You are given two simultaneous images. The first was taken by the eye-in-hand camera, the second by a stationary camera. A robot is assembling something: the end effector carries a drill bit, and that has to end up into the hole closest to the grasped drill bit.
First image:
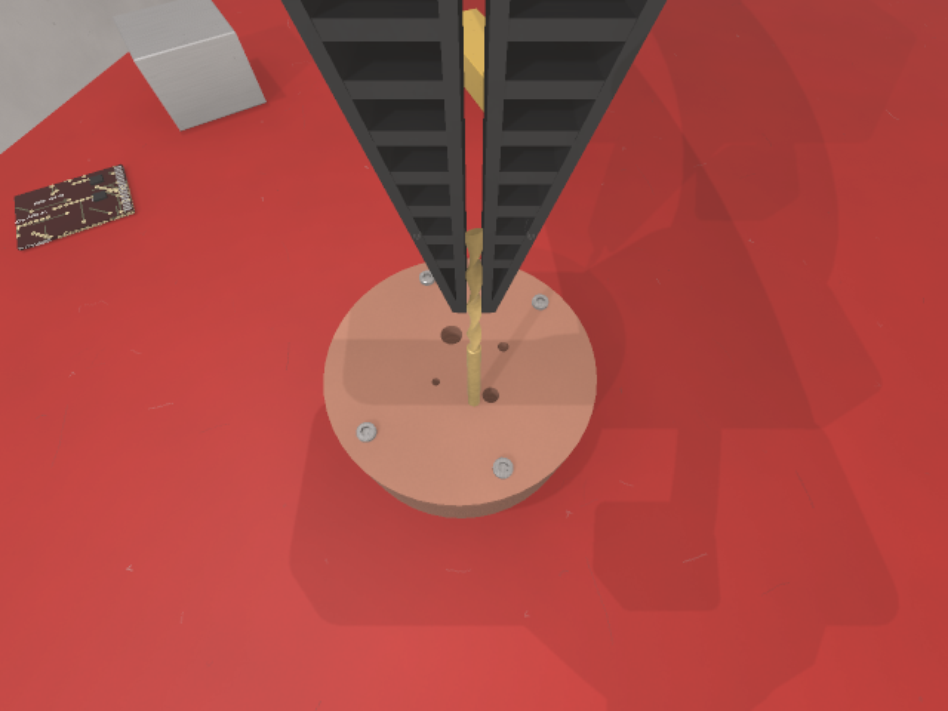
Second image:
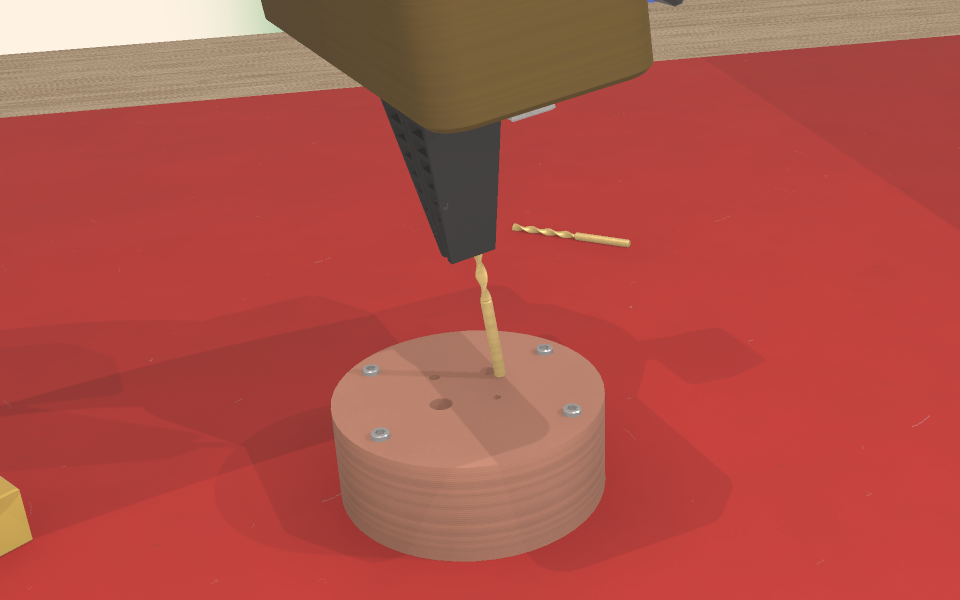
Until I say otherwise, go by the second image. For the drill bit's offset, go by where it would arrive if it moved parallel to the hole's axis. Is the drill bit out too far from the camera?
No
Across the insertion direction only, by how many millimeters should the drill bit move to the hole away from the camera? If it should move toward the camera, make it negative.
+4 mm
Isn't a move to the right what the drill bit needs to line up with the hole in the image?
No
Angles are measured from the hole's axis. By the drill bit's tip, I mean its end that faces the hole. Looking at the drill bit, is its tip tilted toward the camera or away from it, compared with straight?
away
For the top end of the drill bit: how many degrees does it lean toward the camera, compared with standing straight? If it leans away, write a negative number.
+3°
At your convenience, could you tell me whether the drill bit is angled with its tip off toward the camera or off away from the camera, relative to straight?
Away
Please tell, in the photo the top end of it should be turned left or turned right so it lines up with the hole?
right
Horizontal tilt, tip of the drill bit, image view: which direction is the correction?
Left
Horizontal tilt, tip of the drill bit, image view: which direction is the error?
Right
